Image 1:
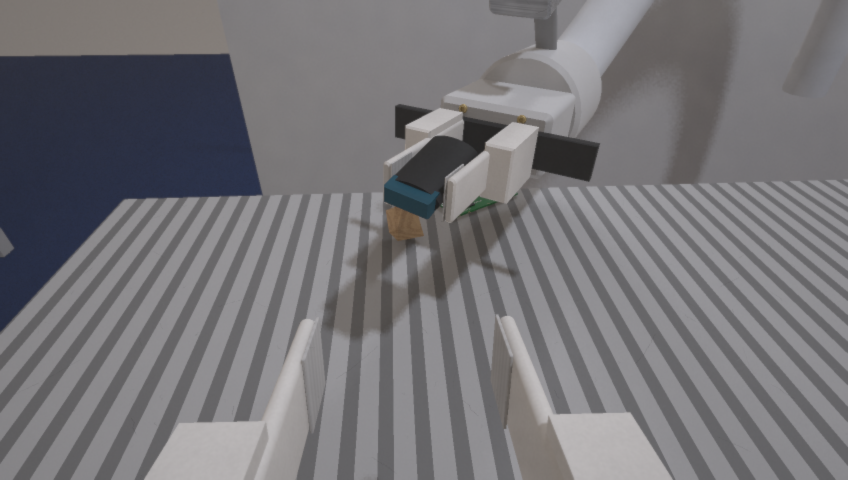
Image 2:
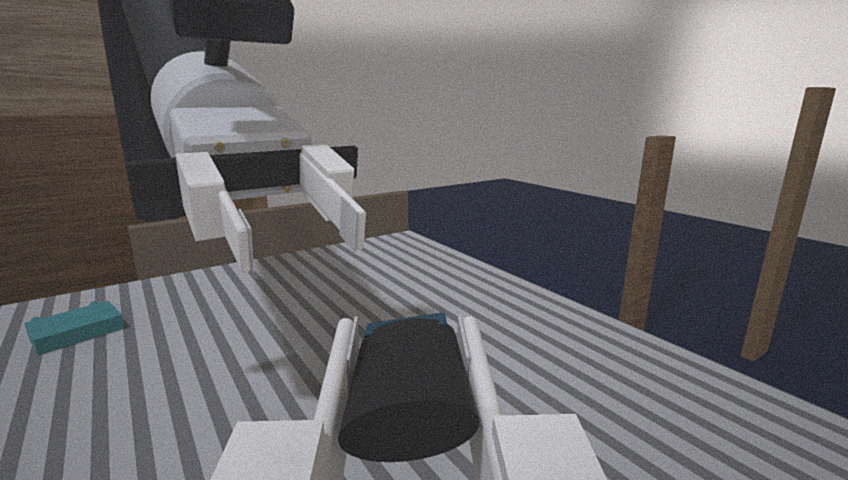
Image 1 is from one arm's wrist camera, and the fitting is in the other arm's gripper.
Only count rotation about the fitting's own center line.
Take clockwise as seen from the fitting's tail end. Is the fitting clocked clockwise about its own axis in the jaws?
no
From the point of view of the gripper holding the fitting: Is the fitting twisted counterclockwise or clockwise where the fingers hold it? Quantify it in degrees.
8 deg counterclockwise
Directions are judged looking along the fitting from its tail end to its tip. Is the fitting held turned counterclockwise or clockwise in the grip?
counterclockwise
